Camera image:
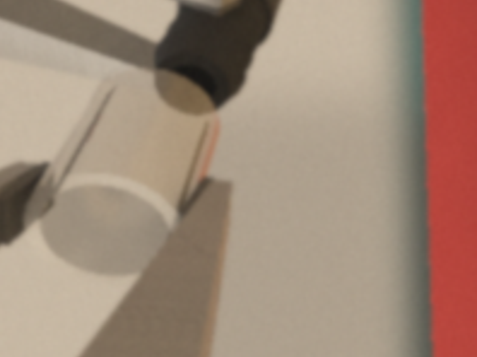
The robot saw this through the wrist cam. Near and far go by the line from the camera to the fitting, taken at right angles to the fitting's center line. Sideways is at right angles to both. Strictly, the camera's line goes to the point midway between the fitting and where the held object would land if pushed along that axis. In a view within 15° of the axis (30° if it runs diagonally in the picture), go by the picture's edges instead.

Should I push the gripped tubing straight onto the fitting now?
Not yet. Tilt the gripped tubing's back end 2.2° left, pivoting on its leading end. Shift the gripped tubing 2.8 mm right and 4.0 mm towards the camera. Then push it straight on.
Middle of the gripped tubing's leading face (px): (155, 120)
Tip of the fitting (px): (192, 84)
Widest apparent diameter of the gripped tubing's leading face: 133 px
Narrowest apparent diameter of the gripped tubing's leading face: 99 px
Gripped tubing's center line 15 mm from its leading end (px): (130, 178)
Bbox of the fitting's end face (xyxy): [153, 52, 229, 115]
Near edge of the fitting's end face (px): (205, 57)
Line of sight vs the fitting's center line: 36.7°
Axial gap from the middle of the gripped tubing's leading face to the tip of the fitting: 8.2 mm
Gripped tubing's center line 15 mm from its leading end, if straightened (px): (125, 178)
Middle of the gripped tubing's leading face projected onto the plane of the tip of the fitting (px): (169, 94)
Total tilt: 2.5°
